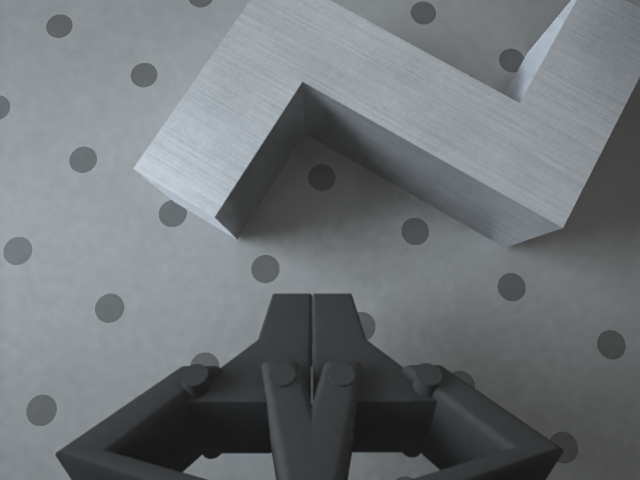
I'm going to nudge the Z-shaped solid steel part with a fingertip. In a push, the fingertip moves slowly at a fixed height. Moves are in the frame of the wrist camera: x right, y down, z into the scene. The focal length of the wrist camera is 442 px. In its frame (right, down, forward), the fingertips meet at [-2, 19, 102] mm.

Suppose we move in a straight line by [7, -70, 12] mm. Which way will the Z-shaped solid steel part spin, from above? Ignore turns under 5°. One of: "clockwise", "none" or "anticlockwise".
clockwise
